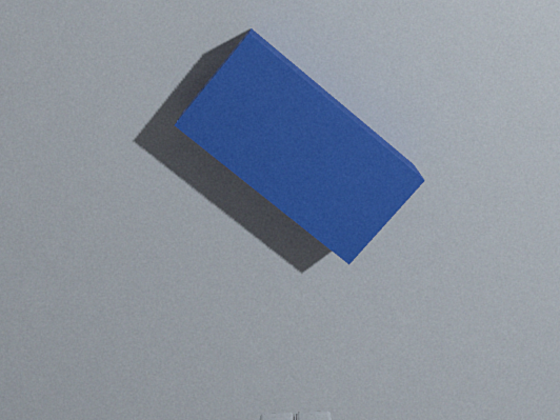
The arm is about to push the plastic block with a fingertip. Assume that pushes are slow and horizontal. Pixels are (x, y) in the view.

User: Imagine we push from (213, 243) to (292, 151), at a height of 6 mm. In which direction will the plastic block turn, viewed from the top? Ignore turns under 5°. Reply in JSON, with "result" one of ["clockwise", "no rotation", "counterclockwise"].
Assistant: {"result": "no rotation"}
